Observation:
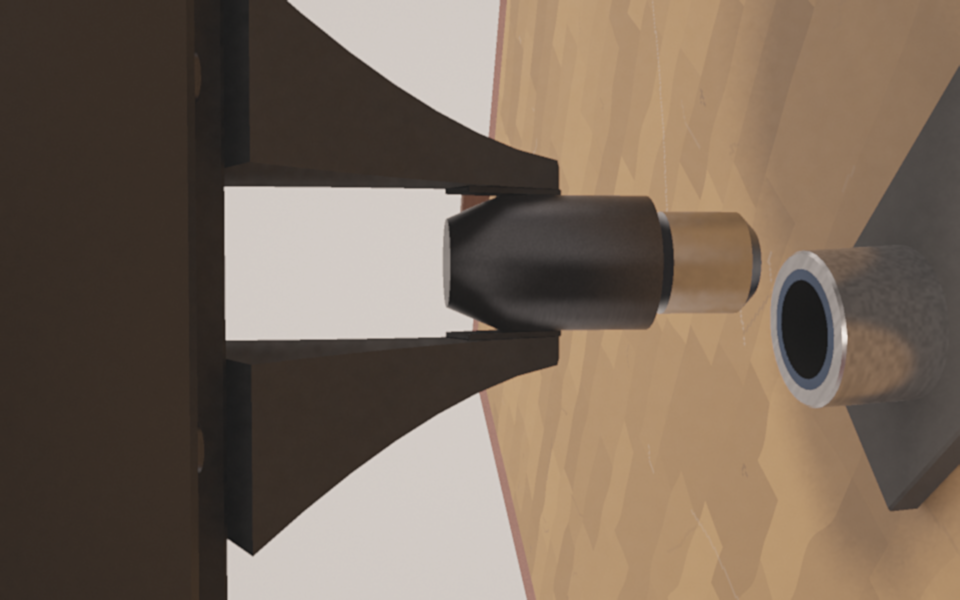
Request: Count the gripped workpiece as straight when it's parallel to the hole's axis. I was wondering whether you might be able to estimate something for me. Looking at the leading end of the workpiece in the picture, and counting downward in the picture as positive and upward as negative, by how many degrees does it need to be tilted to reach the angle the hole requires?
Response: -3°
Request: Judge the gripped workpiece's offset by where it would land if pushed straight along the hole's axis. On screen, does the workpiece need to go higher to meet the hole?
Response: No
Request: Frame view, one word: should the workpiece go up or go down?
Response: down
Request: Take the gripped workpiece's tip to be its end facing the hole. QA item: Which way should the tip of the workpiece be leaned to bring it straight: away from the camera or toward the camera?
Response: The tip should be leaned 3° away from the camera.
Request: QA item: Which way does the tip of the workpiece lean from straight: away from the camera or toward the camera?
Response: The tip leans 3° toward the camera.
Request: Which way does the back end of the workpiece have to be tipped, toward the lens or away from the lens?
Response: Toward the lens
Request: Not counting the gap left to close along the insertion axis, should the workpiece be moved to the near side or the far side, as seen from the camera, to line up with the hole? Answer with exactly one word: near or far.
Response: far
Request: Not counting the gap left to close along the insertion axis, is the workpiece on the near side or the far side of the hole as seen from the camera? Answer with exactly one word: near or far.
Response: near
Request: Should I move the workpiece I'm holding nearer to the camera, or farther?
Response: I should move it farther.
